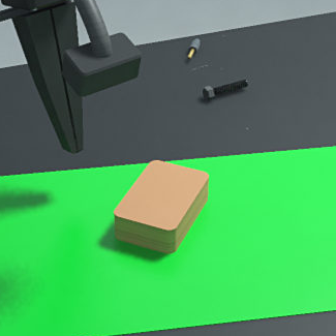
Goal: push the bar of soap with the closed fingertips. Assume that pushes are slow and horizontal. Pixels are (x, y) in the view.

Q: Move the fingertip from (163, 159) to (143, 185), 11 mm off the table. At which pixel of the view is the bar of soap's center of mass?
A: (162, 205)

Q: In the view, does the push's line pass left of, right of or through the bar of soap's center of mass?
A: Left of it

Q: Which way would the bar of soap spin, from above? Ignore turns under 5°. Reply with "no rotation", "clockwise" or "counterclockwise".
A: counterclockwise
